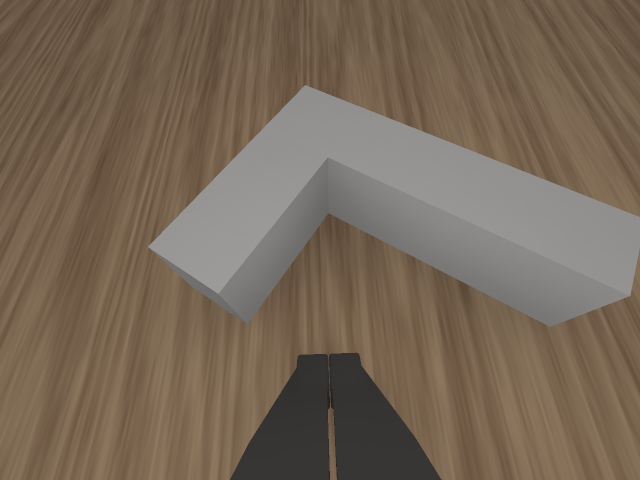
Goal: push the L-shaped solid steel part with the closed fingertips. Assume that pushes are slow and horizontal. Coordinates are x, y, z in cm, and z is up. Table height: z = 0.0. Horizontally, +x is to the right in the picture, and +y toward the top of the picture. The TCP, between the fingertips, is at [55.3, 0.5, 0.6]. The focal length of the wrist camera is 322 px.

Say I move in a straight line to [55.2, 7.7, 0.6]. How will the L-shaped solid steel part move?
It slides, and turns clockwise by about 20° (seen from above).
